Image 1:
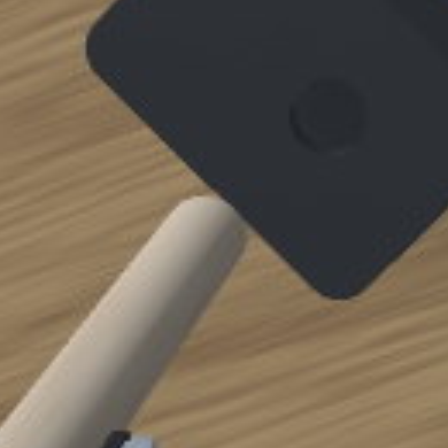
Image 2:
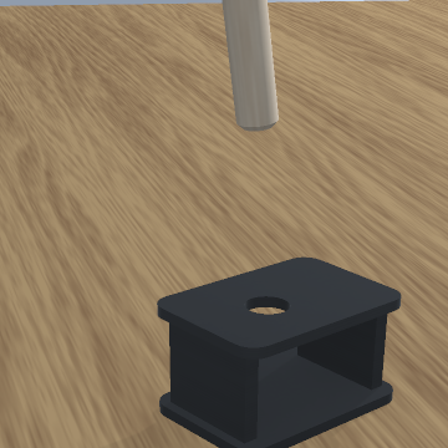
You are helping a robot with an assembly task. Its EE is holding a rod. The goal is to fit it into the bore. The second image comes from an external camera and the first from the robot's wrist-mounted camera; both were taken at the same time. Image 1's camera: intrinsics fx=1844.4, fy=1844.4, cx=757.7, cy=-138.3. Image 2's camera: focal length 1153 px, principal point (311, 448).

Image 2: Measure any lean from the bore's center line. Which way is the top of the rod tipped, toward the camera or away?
toward
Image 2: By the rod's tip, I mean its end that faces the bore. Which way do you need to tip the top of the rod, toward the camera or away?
away
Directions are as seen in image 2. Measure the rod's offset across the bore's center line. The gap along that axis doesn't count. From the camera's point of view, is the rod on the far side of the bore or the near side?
The far side
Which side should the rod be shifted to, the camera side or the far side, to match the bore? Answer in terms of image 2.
The camera side, 1 mm.
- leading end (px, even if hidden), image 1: (210, 229)
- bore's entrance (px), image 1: (328, 116)
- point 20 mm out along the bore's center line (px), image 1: (266, 167)
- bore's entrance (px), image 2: (267, 305)
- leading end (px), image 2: (258, 126)
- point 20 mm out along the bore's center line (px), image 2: (270, 198)
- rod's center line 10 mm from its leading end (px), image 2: (251, 66)
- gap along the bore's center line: 32 mm
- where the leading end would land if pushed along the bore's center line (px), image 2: (254, 302)
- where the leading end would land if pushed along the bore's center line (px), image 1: (317, 138)
